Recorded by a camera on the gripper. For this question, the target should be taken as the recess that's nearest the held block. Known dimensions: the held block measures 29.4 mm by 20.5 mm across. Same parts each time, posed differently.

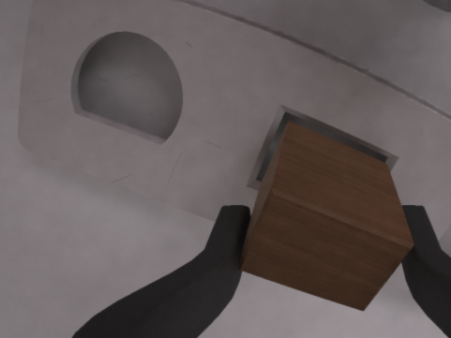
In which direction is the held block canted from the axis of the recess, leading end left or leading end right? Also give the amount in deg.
0°

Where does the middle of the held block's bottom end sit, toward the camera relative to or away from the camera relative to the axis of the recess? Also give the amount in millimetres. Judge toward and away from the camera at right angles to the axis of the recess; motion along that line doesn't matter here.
away, 0.3 mm

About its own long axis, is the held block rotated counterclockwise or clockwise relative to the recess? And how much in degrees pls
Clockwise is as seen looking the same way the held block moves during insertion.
0°

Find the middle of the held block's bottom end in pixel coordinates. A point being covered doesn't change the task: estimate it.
(323, 172)

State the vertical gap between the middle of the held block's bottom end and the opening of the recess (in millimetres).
0.2 mm

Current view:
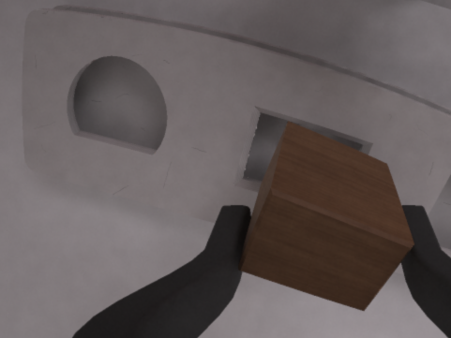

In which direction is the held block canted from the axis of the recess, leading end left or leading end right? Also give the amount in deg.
0°

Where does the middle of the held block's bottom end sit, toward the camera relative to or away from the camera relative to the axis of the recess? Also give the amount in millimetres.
toward, 1.1 mm

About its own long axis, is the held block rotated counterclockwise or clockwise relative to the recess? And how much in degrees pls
clockwise, 6°

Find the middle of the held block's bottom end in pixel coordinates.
(323, 172)

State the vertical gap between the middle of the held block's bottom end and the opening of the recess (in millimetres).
6.8 mm

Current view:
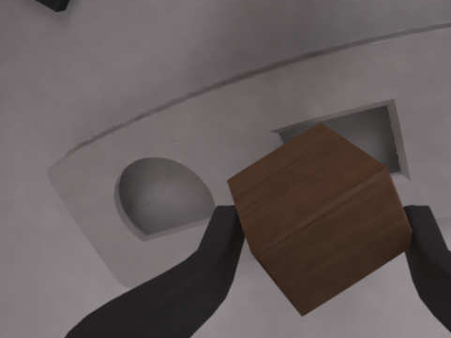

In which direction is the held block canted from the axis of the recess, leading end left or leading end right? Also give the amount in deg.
left, 19°

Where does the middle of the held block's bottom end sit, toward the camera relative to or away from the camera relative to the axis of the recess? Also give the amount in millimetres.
away, 4.8 mm

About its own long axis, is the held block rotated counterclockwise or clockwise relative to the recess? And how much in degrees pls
counterclockwise, 9°

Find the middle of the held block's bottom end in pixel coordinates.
(290, 179)

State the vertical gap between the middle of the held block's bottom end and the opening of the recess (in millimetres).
5.4 mm

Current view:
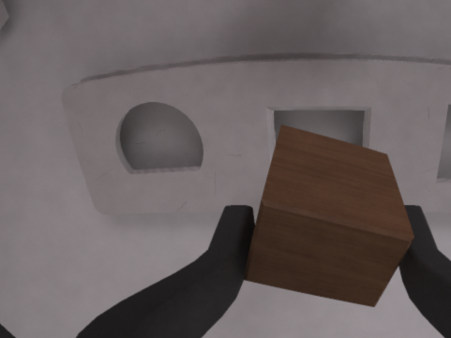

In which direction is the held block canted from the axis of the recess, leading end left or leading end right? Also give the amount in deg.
0°

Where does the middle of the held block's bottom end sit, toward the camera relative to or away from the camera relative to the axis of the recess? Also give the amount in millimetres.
toward, 3.9 mm

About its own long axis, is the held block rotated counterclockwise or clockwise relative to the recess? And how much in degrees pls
clockwise, 17°

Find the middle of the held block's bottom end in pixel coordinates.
(324, 170)

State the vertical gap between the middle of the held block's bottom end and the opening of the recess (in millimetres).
29.0 mm
